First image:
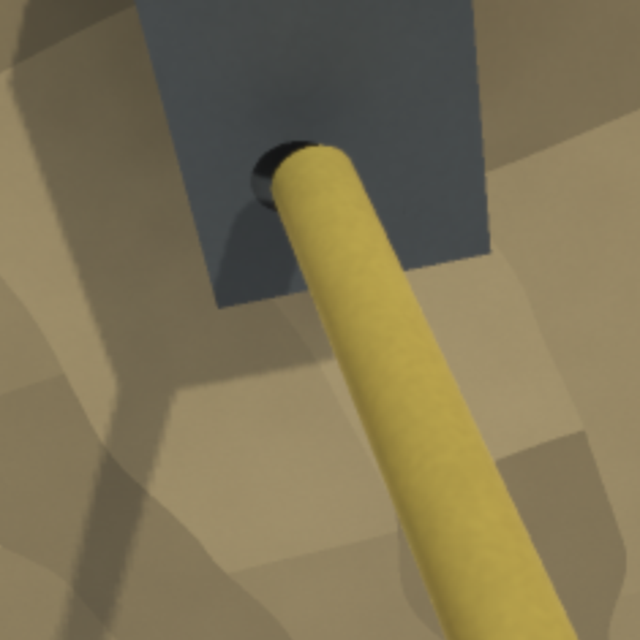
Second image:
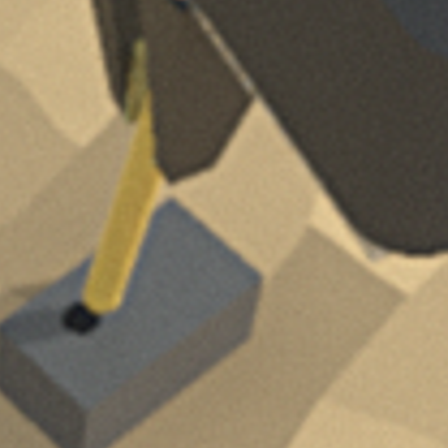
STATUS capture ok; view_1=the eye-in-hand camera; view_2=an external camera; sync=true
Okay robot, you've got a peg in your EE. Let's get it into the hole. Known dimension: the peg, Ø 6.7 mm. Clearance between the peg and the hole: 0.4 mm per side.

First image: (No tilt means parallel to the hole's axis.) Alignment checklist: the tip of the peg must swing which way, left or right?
right
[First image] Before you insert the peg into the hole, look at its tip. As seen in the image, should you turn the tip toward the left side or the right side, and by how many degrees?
The right side, 8 degrees
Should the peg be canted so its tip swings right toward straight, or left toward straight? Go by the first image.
Right
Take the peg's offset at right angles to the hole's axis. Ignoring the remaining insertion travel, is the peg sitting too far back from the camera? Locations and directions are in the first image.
No.
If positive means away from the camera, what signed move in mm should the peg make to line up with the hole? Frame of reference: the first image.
+3.4 mm
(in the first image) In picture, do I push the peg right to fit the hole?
No
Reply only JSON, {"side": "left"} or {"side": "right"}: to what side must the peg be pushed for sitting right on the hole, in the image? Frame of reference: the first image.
{"side": "left"}
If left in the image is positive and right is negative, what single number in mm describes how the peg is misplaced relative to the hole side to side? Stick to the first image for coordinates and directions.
-1.3 mm
